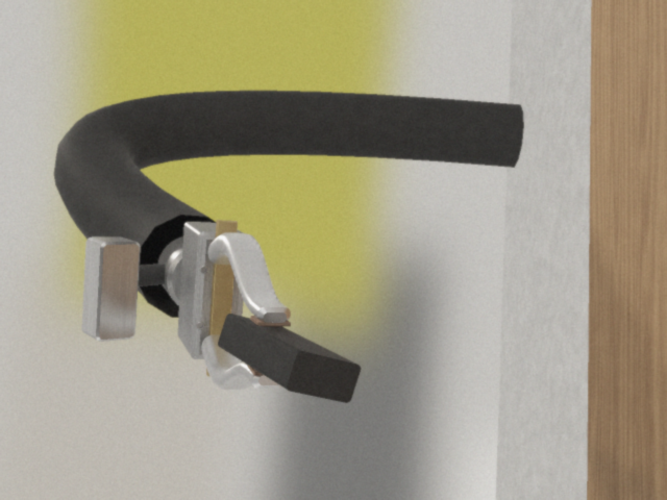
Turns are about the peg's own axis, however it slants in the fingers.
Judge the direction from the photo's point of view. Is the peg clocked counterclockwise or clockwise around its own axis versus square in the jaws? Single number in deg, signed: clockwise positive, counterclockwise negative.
15.0

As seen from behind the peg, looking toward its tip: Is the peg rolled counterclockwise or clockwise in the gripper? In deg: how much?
15.0 degrees counterclockwise

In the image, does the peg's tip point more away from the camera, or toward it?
toward

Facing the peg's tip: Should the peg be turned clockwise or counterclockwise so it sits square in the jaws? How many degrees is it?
15.0 degrees counterclockwise

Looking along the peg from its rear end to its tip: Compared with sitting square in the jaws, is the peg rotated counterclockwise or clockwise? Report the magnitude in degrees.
15.0 degrees counterclockwise
